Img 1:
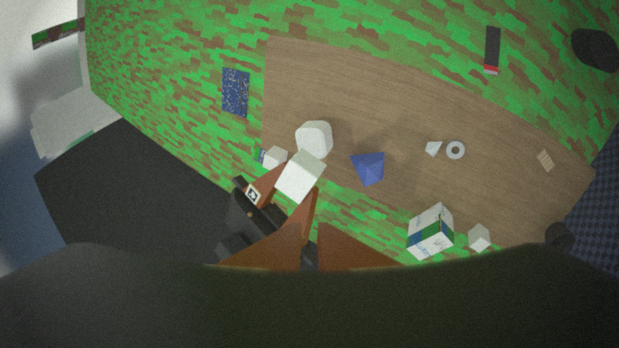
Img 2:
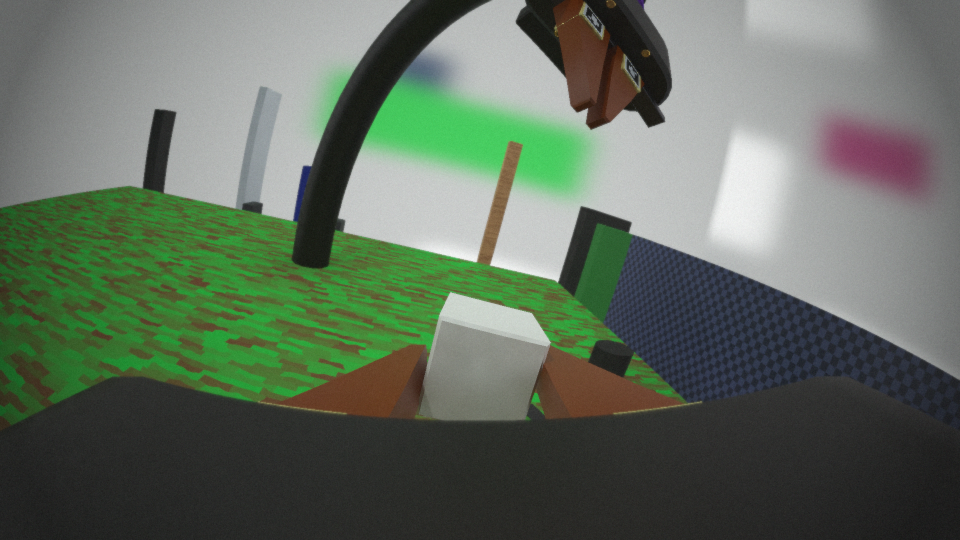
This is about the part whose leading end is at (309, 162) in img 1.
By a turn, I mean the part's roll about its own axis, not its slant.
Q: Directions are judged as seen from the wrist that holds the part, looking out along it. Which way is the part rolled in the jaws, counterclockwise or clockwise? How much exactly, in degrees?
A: Clockwise, 14.8°
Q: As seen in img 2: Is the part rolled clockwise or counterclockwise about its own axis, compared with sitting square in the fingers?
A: Clockwise
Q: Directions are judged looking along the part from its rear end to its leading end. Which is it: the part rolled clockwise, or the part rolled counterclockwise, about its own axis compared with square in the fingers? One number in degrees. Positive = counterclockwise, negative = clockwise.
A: -14.8
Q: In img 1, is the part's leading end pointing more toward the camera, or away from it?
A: Toward
